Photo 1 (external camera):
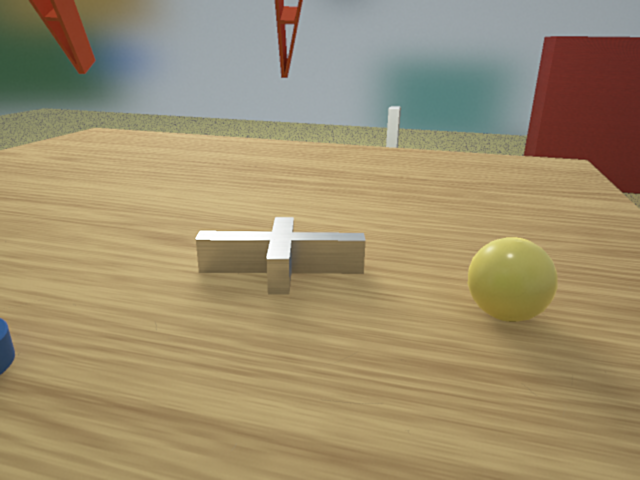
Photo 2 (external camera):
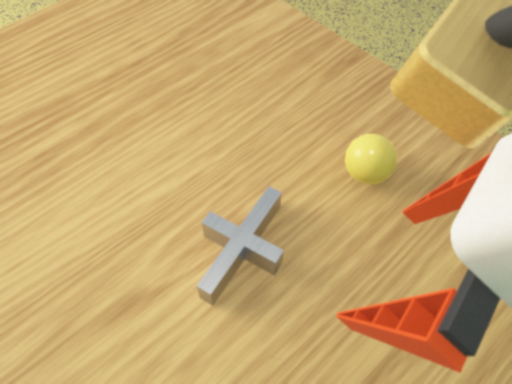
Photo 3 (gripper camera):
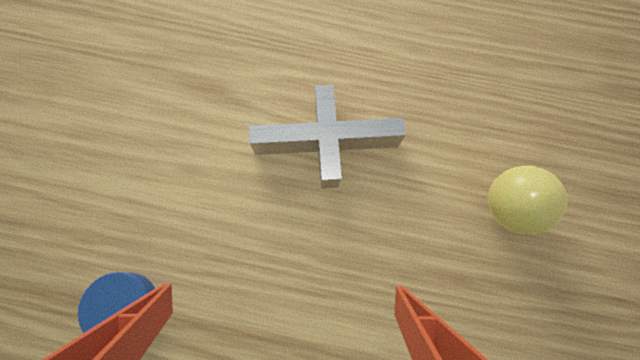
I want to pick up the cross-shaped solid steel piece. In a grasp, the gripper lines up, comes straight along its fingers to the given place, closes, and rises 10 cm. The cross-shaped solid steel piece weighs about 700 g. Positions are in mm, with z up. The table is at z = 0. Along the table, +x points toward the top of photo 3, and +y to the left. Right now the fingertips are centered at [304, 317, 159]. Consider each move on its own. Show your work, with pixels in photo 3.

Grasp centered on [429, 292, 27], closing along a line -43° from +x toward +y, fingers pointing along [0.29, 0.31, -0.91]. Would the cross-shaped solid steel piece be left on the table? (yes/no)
Open fingertips: [293, 170] and [362, 102]
Their height above the table: 27 mm
Way in: clear.
The fingers overlap it by 5 mm from their tips.
They meet a corner or a slope.
That's too steep for friction to hold.
Answer: yes

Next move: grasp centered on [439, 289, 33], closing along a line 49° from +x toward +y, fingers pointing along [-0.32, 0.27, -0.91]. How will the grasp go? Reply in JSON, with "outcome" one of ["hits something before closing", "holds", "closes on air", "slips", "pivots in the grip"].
Open fingertips: [294, 90] and [373, 153]
Their height above the table: 33 mm
Way in: clear.
Between the pads: nothing. They close 2 mm short of it.
Answer: {"outcome": "closes on air"}

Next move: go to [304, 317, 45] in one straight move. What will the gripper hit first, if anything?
Path of the gripper's tip: [284, 299] to [295, 291]
Height above the table: 159 mm to 45 mm
Nothing is in the way.
Answer: Nothing
